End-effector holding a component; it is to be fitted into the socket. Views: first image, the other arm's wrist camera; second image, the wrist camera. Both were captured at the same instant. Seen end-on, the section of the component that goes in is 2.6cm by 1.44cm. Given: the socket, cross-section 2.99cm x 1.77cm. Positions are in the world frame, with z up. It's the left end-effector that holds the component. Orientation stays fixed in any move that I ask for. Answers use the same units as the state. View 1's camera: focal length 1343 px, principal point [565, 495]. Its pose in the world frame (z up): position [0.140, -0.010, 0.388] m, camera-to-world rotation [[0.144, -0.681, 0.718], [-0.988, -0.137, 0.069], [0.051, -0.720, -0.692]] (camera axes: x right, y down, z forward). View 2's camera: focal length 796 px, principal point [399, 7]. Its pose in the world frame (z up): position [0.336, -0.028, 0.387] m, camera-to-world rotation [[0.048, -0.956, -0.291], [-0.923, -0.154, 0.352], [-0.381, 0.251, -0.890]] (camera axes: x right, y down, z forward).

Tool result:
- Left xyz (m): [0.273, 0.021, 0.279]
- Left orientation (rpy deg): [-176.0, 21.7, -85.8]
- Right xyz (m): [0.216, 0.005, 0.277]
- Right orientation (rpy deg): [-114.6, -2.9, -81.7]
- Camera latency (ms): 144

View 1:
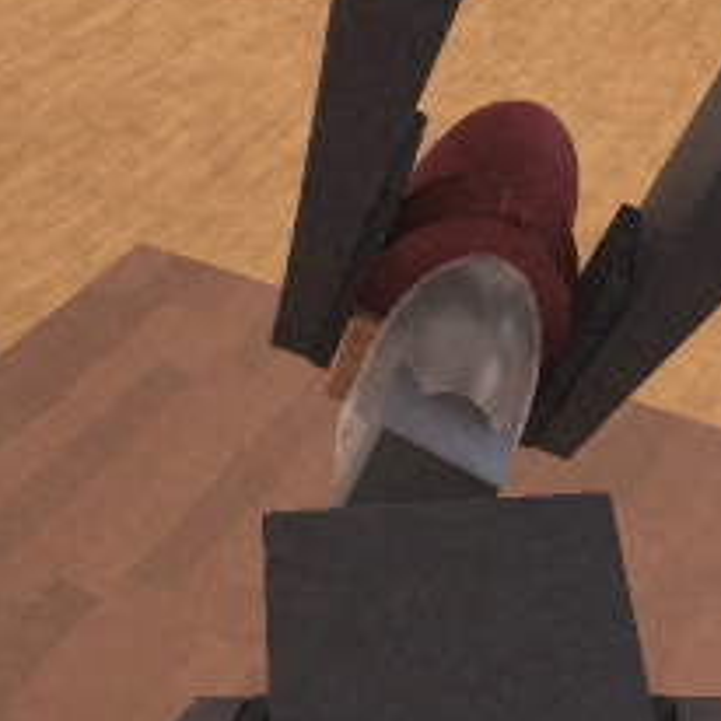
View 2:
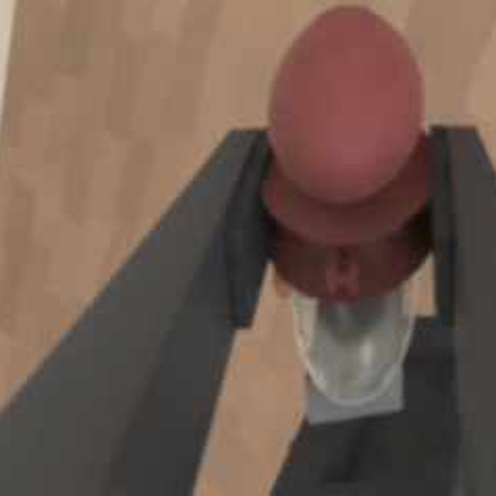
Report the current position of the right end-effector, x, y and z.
[0.216, 0.005, 0.277]

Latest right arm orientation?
[-114.6, -2.9, -81.7]

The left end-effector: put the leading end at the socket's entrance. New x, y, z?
[0.265, 0.015, 0.277]
